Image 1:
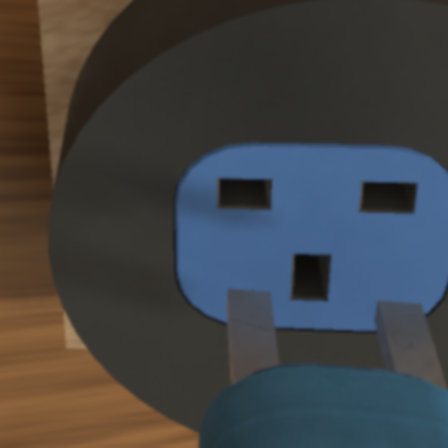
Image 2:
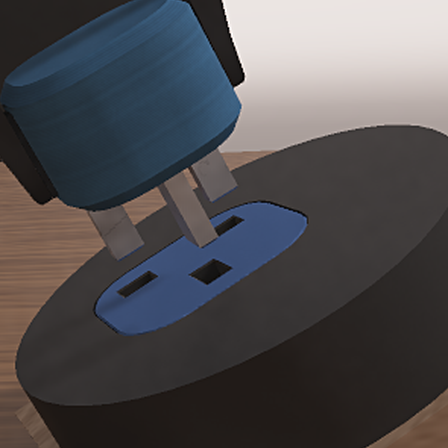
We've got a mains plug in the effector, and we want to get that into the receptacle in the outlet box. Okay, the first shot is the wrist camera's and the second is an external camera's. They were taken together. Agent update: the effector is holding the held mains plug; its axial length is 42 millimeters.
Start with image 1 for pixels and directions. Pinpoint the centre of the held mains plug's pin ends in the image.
[315, 348]
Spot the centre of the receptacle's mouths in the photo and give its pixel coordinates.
[312, 242]
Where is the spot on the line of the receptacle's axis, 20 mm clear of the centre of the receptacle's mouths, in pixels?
[332, 350]
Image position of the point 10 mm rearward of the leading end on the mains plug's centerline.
[324, 408]
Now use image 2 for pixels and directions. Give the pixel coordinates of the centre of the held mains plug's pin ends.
[190, 232]
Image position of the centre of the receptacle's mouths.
[196, 264]
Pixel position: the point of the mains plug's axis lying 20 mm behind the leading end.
[141, 143]
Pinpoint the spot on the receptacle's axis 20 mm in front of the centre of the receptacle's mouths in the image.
[150, 181]
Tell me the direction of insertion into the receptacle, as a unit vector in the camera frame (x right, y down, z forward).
[0.49, 0.83, 0.27]
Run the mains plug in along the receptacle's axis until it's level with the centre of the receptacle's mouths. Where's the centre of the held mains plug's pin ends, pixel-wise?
[215, 276]
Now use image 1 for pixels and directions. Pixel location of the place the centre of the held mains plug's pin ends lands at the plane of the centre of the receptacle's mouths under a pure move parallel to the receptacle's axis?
[306, 294]
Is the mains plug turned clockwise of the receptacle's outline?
Yes.
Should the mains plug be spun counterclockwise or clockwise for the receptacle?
Counterclockwise
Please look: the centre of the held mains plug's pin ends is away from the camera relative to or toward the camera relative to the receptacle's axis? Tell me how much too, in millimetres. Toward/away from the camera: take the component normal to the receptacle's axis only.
11 mm away
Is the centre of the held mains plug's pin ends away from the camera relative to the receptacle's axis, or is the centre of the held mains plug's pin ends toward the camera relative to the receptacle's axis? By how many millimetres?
11 mm away
